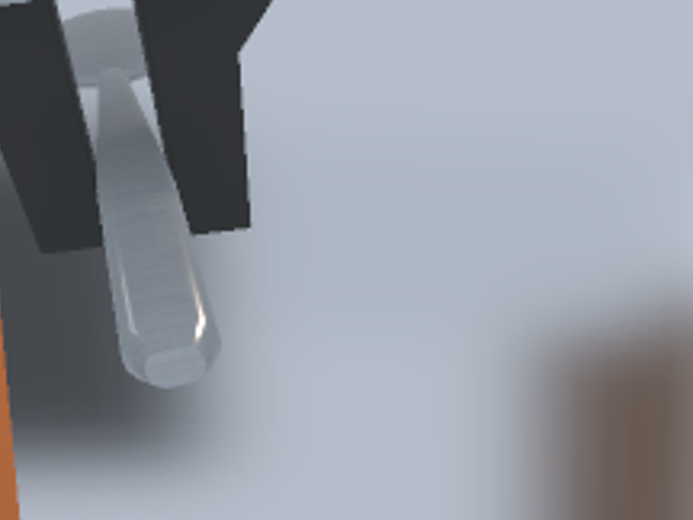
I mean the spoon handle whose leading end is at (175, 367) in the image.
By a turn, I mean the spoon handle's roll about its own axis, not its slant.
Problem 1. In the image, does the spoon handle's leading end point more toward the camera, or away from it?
toward
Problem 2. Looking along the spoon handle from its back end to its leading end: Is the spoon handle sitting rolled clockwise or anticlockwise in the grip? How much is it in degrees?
5 deg clockwise
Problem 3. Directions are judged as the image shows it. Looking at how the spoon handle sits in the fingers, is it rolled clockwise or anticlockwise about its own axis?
anticlockwise
